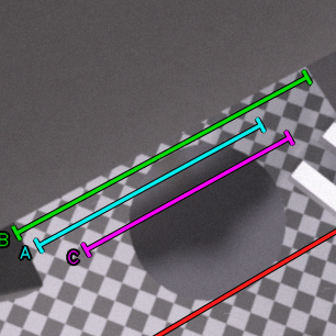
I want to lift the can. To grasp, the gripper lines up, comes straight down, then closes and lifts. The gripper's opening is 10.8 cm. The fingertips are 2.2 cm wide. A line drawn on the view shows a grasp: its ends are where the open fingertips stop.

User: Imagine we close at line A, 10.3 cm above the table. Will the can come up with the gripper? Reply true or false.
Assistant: false
